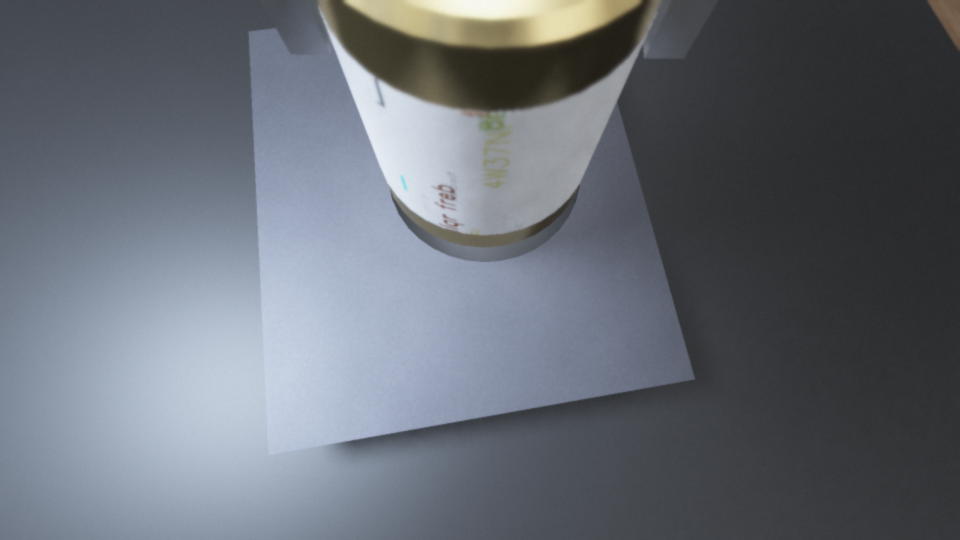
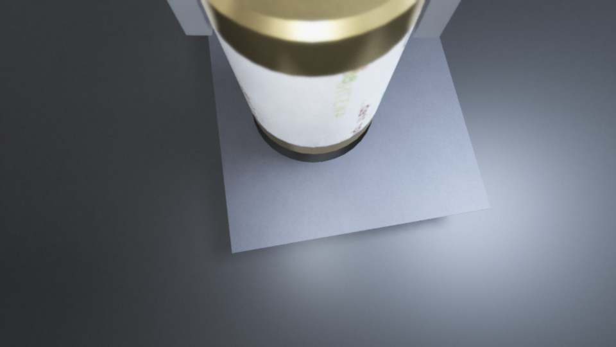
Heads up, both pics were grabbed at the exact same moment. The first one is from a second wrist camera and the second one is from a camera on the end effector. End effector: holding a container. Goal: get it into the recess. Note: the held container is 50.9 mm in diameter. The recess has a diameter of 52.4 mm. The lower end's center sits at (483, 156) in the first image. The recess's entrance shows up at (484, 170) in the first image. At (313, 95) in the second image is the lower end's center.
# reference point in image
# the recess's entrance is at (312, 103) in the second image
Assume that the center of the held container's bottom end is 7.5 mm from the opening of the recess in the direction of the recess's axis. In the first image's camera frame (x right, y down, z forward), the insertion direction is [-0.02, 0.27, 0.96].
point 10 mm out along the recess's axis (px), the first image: (485, 151)
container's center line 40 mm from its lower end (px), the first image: (486, 44)
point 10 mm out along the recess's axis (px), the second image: (312, 92)
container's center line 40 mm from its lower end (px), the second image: (313, 27)
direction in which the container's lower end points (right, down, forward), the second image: [0.01, 0.22, 0.97]
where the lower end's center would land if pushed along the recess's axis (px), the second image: (313, 103)
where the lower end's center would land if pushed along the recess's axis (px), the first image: (482, 170)
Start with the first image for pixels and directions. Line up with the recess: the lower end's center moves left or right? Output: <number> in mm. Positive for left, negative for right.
0
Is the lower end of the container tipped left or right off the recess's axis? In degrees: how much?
0.0°
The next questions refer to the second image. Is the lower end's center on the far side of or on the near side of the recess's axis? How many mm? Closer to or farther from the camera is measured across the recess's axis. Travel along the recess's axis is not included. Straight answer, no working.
0 mm
